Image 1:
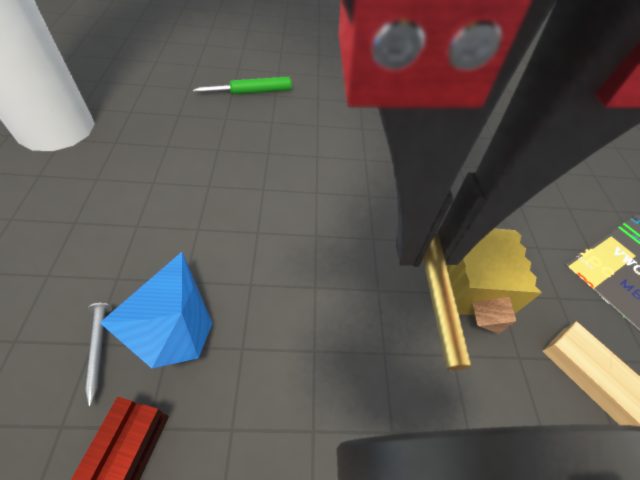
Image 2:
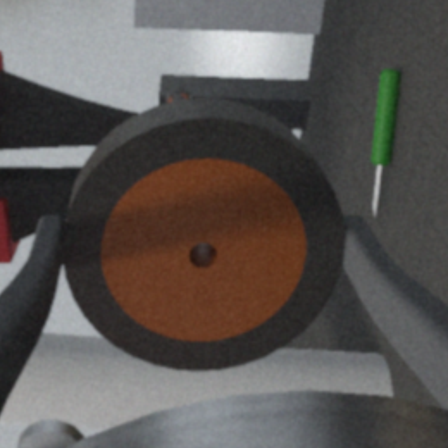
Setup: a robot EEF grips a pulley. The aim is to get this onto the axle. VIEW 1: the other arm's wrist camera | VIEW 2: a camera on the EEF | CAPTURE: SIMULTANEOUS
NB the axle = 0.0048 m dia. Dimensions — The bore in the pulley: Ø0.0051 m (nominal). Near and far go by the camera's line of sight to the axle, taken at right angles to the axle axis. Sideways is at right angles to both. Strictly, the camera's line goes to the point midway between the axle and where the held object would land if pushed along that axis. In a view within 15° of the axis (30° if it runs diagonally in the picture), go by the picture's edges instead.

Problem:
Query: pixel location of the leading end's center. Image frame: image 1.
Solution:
(474, 438)

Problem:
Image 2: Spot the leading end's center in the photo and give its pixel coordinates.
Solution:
(198, 224)

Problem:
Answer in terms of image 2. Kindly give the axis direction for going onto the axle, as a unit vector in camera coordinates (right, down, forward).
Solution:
[0.00, -0.44, 0.90]

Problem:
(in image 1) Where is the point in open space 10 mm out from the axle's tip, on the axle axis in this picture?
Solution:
(471, 423)

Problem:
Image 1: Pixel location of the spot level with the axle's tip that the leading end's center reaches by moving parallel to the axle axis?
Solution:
(458, 367)

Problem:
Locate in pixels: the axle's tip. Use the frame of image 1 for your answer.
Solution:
(458, 367)

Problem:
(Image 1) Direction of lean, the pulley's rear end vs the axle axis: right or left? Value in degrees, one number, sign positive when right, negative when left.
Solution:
0

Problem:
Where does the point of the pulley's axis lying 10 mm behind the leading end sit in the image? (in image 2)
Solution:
(201, 247)

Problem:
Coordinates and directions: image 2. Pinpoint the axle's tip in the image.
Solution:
(194, 199)

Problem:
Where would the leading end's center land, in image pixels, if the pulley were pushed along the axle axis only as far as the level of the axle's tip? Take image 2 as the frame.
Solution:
(194, 199)

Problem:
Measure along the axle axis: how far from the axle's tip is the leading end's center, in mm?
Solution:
12.5 mm

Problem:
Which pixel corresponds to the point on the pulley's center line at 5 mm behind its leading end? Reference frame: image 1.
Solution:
(482, 471)
